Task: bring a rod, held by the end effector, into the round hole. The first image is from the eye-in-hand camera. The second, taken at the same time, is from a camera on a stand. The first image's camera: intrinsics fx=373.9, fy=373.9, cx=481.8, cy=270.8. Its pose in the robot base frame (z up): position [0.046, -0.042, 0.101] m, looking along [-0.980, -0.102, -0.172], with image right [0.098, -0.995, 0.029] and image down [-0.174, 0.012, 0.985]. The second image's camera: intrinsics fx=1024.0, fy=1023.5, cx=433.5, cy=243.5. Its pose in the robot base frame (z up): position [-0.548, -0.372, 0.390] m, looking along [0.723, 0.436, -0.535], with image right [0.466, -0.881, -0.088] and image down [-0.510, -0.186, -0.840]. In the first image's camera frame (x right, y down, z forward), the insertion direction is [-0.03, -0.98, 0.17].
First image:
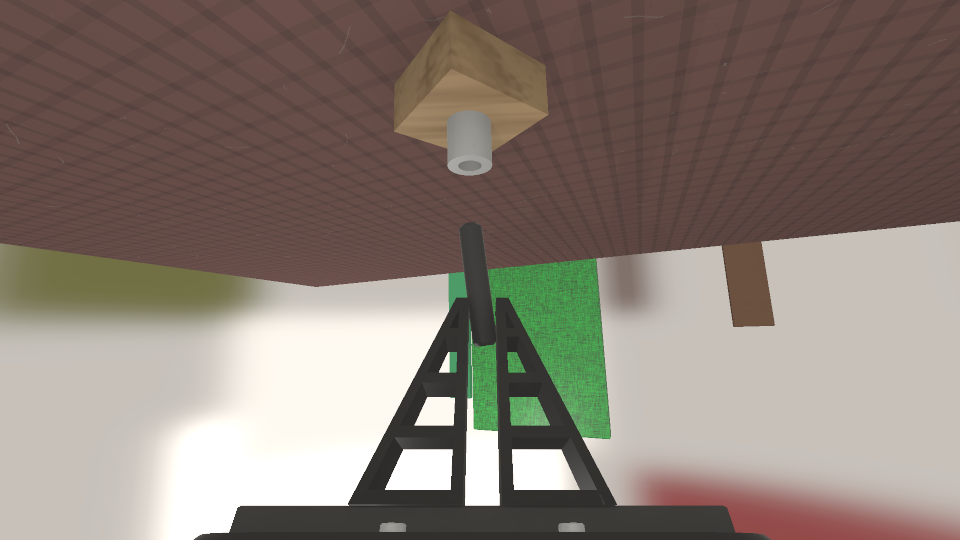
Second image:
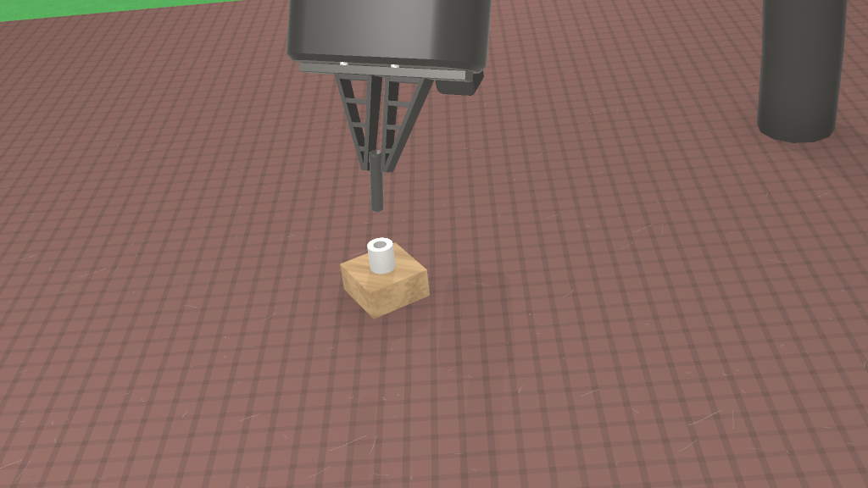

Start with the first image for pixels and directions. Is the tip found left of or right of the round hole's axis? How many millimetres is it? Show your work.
Tip at [469, 224], round hole at [469, 166]
Gap along the axis ≈ 24.0 mm
Pushed straight in, it lands at [468, 161]
Its miss has a component of 1.5 px left
Scale that way ≈ 2.72 px/mm
Offset = 1.5 / 2.72 = 0.6 mm
Answer: Left, 0.6 mm

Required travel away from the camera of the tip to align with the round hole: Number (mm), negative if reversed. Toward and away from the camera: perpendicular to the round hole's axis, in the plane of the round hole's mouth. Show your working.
The first image: tip at [469, 224], round hole at [469, 166]
The second image: tip at [377, 209], round hole at [379, 244]
Let g be the gap along the axis, d the offset away from the first image's camera, and s the offset to the right in the first image
s ≈ -0.5 mm
In the first image it looks 20.0 mm out along the axis: 0.9 g + 0.43 d = 20.0
In the second image it looks 22.3 mm out along the axis: 0.85 g - 0.46 d - 0.27 s = 22.3
Solving: g = 24.0 mm, d = -3.8 mm
Answer: 3.8

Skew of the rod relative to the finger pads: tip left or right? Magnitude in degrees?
Left, 7°

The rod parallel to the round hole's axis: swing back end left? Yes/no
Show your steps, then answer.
Tip at [469, 224]
30 mm back along its center line: [480, 309]
If it were straight, that would be at [471, 310]
The difference has a component of 8.9 px right
At about 2.96 px/mm, that's 8.9 / 2.96 = 3.0 mm
Its back end leans asin(3.0 / 30) = 6° that way, so its tip points left
Answer: Yes
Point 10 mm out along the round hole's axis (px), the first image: [470, 191]
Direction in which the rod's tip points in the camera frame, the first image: [-0.13, -0.98, 0.17]
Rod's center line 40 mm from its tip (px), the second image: [375, 155]
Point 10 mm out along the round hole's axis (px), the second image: [378, 231]
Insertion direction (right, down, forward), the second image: [0.09, 0.84, 0.54]
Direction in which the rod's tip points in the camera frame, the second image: [-0.01, 0.82, 0.57]
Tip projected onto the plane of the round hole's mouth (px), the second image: [381, 241]

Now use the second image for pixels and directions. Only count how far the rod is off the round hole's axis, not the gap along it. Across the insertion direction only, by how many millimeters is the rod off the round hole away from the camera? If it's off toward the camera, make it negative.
+3.6 mm

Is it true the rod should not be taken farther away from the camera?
Yes

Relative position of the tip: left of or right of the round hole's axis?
Right

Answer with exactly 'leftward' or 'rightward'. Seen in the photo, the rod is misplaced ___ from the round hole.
rightward
